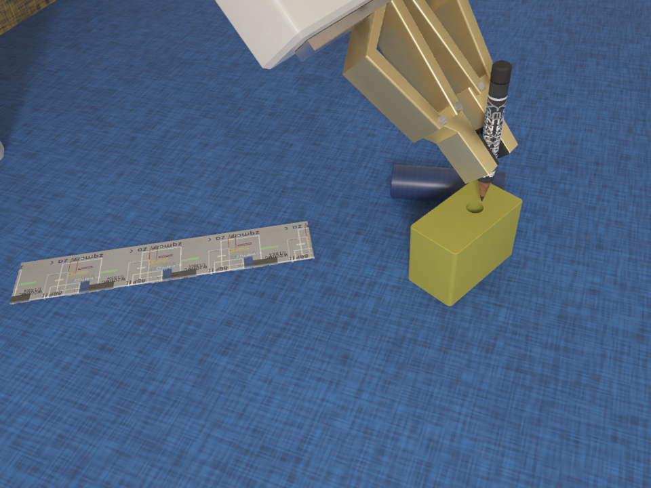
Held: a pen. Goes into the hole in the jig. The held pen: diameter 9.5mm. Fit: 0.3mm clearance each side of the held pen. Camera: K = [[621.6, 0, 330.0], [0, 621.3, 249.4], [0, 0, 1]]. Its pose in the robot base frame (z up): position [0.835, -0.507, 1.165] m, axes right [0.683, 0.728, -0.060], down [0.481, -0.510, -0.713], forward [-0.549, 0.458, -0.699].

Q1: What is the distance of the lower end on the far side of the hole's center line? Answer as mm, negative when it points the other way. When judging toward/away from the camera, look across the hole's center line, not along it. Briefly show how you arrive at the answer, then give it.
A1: Lower end at (481,200), hole at (474,207)
Gap along the axis ≈ 3.5 mm
Pushed straight in, it lands at (481,205)
Its miss has a component of 3.0 px further from the camera
Scale that way ≈ 1.11 px/mm
Offset = 3.0 / 1.11 = 2.7 mm
So: +2.7
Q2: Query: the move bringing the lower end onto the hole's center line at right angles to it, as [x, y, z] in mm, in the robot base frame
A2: [-1.4, -4.1, 0.0]
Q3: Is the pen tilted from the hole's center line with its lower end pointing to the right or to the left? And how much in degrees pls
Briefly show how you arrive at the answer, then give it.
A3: Lower end at (481,200)
50 mm back along its center line: (492,127)
If it were straight, that would be at (492,127)
The difference has a component of 0.5 px to the right
At about 1.96 px/mm, that's 0.5 / 1.96 = 0.3 mm
Its back end leans asin(0.3 / 50) = 0° that way
So: 0 deg
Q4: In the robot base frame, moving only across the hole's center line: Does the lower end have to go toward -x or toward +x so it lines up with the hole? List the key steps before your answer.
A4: Move to the right ≈ -3.4 mm, along [0.85, 0.53, 0.00]
Move further from the camera ≈ -2.7 mm, along [-0.53, 0.85, 0.00]
x: -3.4 × 0.85 + -2.7 × -0.53 = -1.5 mm
So: -x
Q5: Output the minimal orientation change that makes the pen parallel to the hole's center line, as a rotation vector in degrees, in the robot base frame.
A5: [0, 0, 0]
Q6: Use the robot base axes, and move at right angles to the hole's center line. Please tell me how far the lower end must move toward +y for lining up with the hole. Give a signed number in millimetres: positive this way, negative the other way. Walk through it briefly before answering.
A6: Move to the right ≈ -3.4 mm, along [0.85, 0.53, 0.00]
Move further from the camera ≈ -2.7 mm, along [-0.53, 0.85, 0.00]
y: -3.4 × 0.53 + -2.7 × 0.85 = -4.1 mm
So: -4.1
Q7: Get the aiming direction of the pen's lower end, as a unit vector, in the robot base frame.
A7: [-0.01, 0.00, -1.00]
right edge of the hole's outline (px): (483,208)
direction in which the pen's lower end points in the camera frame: [0.06, 0.71, 0.70]
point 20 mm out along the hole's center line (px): (478,180)
